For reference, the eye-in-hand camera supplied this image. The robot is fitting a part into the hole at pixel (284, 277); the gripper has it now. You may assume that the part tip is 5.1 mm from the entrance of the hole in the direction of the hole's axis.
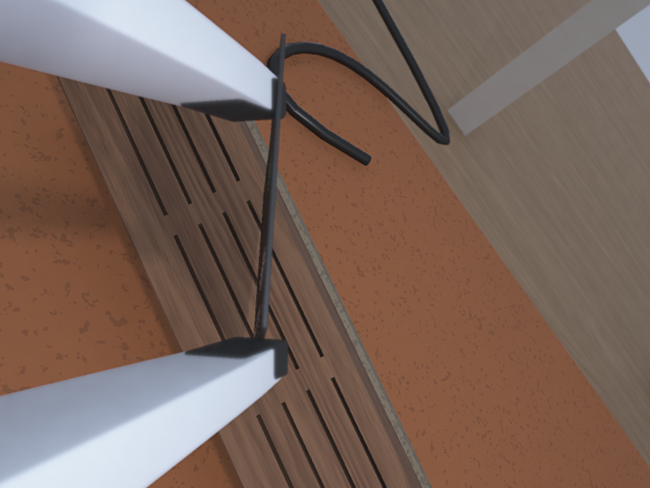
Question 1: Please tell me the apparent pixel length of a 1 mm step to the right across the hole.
3.2
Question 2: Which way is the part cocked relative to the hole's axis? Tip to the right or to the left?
Left
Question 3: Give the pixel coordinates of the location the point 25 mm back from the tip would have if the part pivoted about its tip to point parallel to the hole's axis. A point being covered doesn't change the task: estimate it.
(238, 271)
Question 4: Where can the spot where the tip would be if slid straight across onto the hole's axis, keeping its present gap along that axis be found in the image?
(281, 276)
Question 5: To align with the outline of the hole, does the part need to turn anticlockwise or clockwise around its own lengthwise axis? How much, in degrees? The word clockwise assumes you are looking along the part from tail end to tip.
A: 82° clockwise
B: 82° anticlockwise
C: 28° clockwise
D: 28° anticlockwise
D
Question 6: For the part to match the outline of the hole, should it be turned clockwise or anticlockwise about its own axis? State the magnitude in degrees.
Anticlockwise, 28°
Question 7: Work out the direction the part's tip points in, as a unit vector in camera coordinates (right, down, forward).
[-0.25, 0.24, 0.94]
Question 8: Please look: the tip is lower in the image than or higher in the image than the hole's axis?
Lower
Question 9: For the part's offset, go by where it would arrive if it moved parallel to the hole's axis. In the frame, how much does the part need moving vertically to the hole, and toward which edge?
1.1 mm, toward the top edge
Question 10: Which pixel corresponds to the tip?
(259, 279)
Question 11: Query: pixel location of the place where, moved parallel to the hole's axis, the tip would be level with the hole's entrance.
(262, 281)
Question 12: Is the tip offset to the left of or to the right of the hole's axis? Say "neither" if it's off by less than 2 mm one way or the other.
Left
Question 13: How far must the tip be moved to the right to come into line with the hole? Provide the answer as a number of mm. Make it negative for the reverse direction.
6.8
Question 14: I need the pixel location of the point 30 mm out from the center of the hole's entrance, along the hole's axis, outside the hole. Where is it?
(264, 267)
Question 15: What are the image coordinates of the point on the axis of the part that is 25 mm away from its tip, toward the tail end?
(262, 259)
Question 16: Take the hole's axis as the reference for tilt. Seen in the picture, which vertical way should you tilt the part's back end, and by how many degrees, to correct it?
Down, 8°
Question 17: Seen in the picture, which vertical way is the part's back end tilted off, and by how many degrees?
Up, 8°
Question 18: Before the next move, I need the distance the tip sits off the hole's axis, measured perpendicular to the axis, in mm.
6.9 mm
